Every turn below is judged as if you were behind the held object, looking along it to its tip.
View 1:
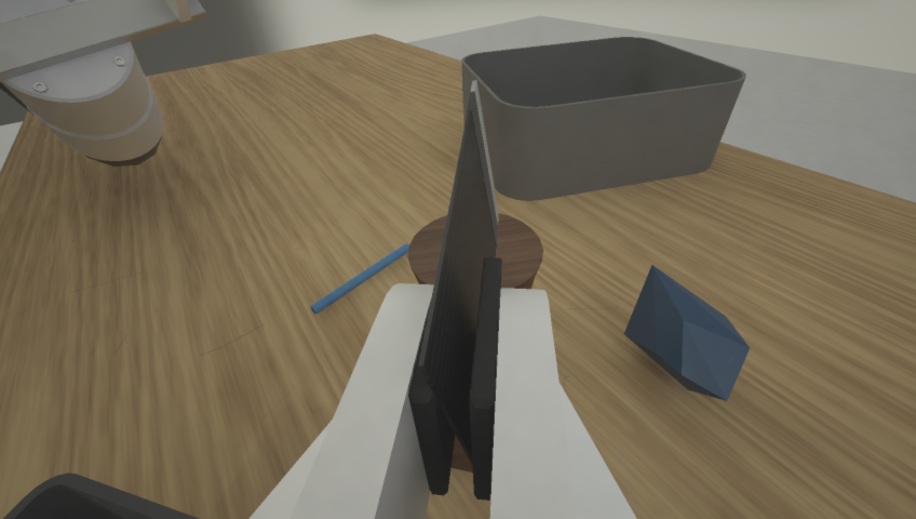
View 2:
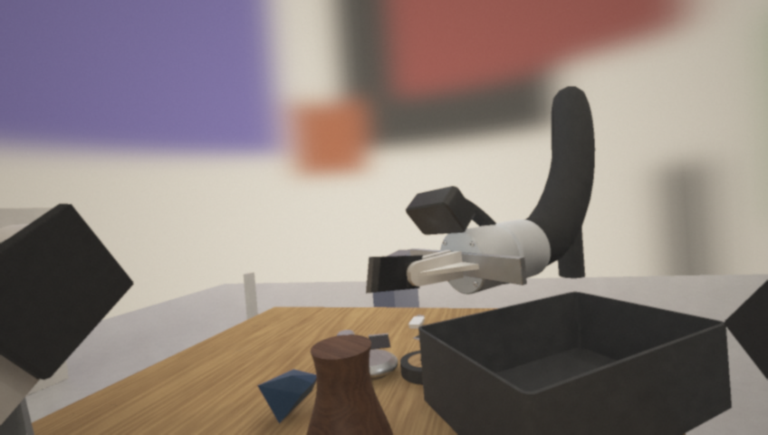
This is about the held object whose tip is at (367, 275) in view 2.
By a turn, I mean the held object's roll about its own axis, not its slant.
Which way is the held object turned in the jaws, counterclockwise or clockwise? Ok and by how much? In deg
counterclockwise, 8°
